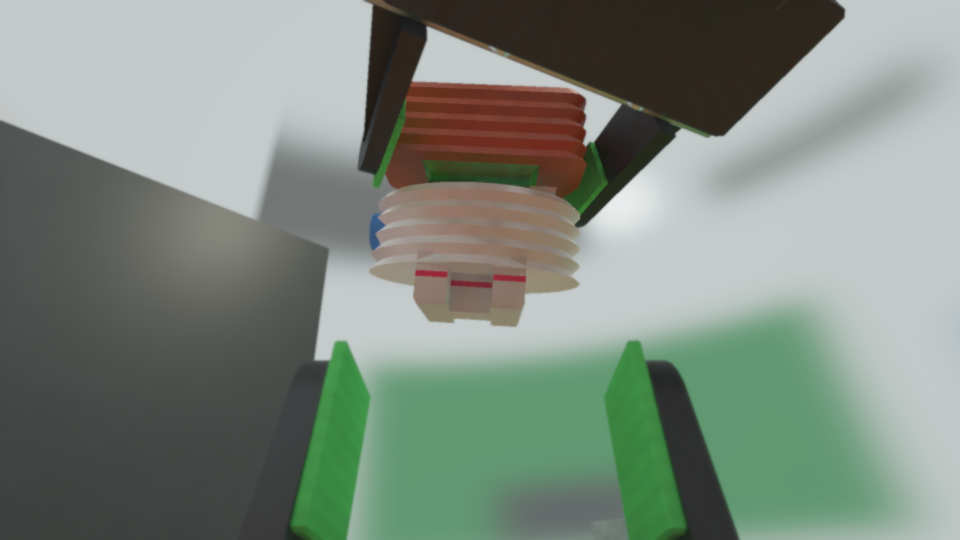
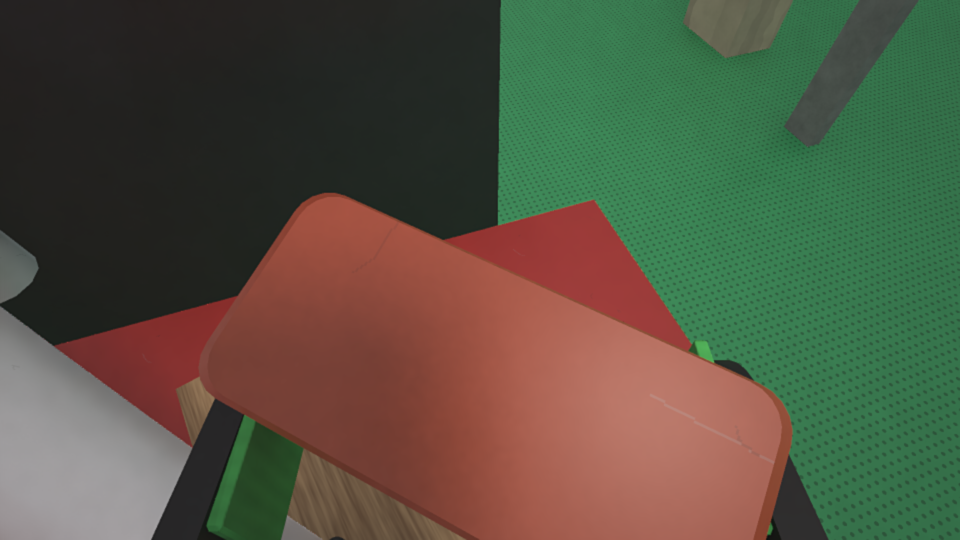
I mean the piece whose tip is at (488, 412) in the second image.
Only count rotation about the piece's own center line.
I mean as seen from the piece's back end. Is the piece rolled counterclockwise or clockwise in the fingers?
Clockwise
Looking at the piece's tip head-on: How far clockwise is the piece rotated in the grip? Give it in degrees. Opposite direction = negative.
-26
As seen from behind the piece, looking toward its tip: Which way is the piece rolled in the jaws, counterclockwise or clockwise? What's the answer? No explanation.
Clockwise
